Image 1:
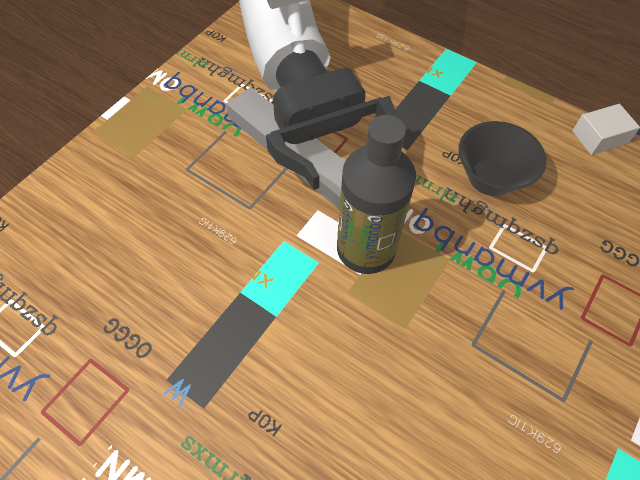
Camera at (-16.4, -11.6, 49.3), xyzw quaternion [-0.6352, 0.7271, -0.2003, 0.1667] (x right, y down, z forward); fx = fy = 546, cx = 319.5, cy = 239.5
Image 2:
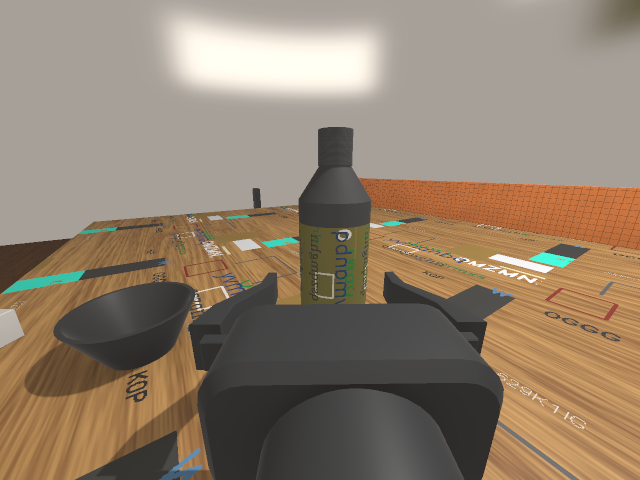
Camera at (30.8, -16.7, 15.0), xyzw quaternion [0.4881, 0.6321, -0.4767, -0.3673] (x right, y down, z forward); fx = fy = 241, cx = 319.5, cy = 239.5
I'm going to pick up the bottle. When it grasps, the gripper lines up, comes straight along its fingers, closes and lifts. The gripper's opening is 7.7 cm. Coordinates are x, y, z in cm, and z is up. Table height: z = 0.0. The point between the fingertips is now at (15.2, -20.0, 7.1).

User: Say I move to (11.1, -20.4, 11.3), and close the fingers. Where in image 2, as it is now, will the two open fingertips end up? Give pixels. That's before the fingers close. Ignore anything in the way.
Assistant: (290, 216) and (381, 216)

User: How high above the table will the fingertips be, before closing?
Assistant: 11.3 cm

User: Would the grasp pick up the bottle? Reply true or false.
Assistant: true
